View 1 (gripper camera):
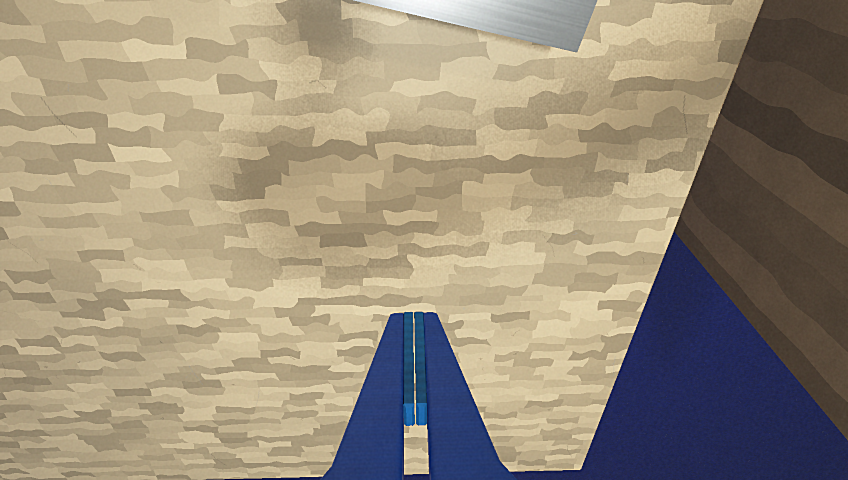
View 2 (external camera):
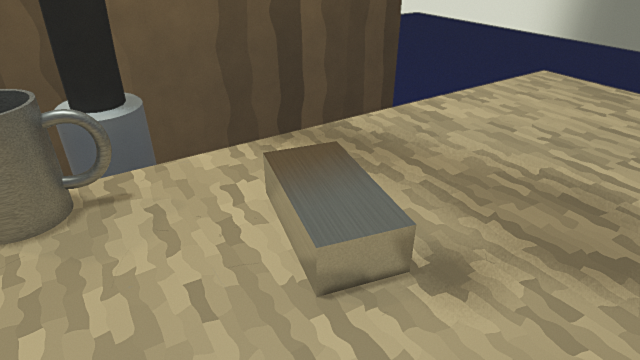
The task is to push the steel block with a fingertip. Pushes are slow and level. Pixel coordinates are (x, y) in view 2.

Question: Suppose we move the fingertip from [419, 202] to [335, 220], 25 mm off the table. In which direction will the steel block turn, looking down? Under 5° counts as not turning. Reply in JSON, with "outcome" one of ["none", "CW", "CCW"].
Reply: {"outcome": "CW"}
